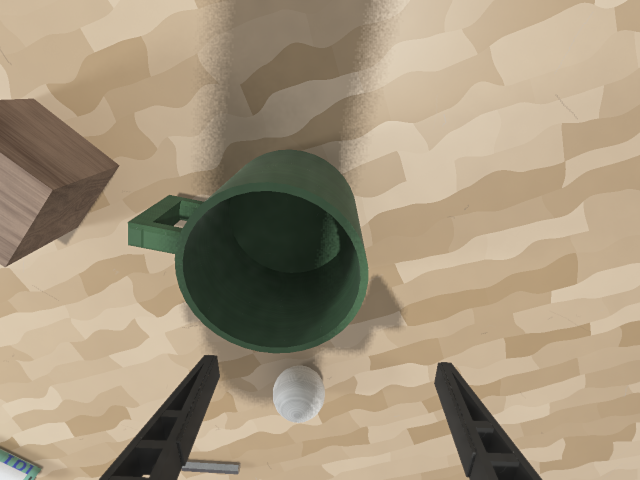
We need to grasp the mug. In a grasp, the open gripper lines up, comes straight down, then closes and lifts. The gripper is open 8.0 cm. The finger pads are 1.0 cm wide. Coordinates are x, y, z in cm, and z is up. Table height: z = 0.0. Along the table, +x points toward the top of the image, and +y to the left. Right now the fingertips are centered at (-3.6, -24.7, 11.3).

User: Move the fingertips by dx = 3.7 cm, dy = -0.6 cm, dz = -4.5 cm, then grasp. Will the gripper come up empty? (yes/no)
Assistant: no
